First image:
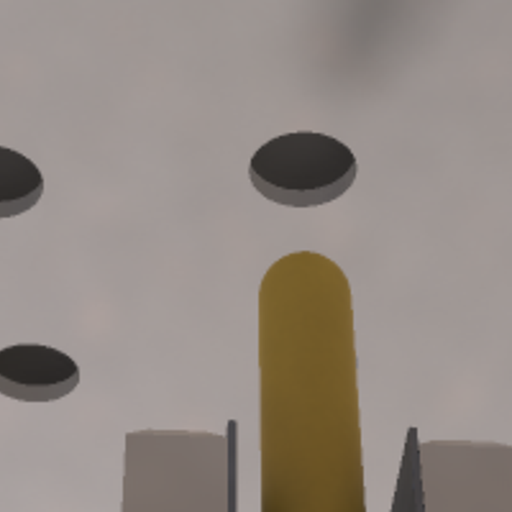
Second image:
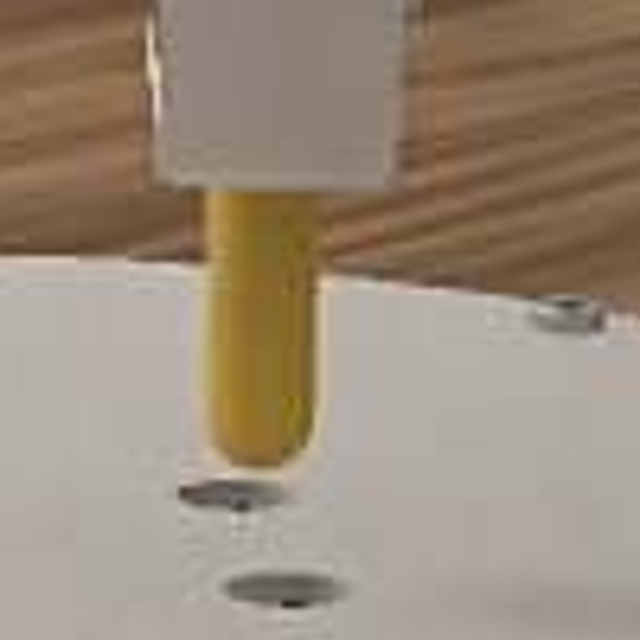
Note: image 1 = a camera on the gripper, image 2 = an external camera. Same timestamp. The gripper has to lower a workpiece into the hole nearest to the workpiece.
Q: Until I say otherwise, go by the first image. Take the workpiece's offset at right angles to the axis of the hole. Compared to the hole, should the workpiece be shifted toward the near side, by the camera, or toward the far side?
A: Toward the near side, 2.4 mm.
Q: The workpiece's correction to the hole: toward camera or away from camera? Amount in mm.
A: Toward camera, 2.4 mm.
